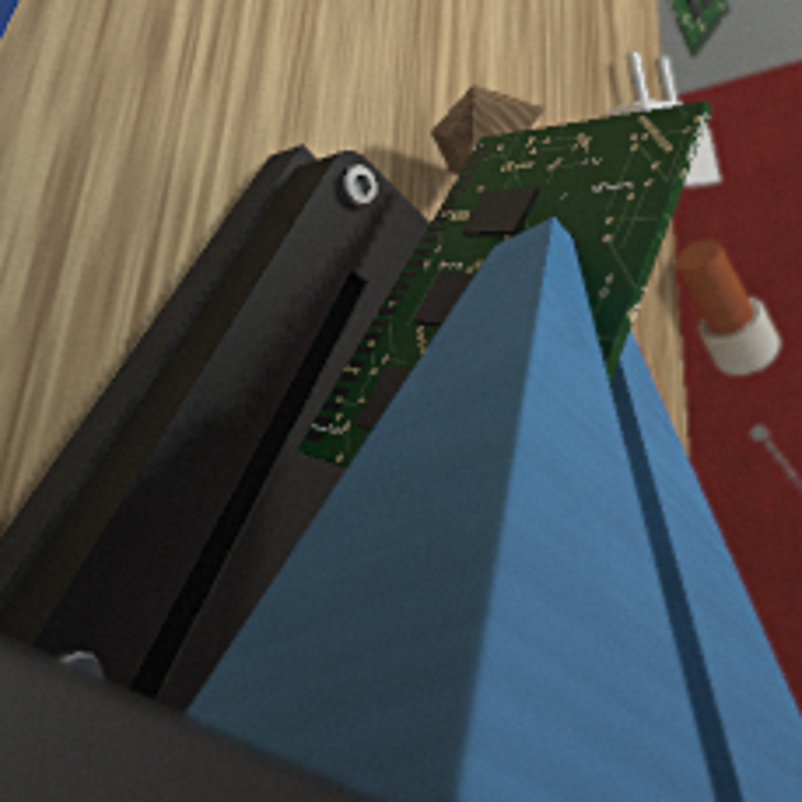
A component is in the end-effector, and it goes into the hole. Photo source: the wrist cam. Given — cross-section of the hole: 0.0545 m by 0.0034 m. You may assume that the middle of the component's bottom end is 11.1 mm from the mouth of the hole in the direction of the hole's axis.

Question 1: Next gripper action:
Tilt the component's rear end 7° toward the top of the picture and 5° to the far side, pivoting on its leading end. Shift the component 21.4 mm toward the bottom of the picture and 14.4 mm to the near side. Then guide it straight in.
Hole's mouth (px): [270, 449]
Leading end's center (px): [404, 275]
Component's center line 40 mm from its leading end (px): [626, 279]
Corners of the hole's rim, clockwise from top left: [353, 270], [367, 283], [153, 704], [129, 693]
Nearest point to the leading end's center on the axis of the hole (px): [323, 451]
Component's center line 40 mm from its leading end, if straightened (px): [641, 235]
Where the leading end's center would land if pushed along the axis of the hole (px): [354, 283]
